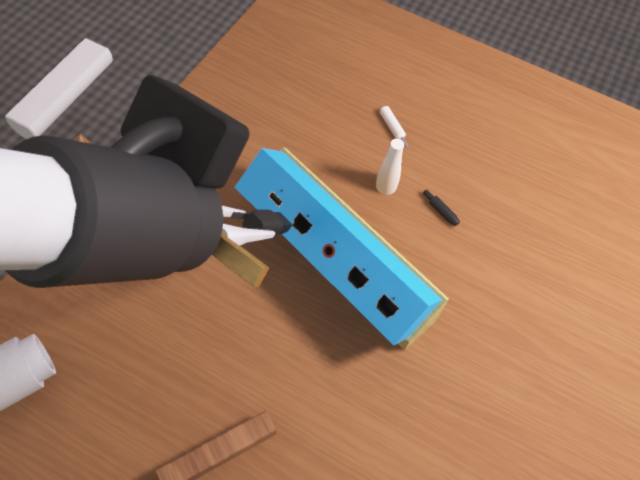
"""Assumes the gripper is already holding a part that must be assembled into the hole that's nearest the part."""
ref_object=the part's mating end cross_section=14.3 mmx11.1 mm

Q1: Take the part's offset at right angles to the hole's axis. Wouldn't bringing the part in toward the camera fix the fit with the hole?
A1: Yes

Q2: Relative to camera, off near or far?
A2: Far
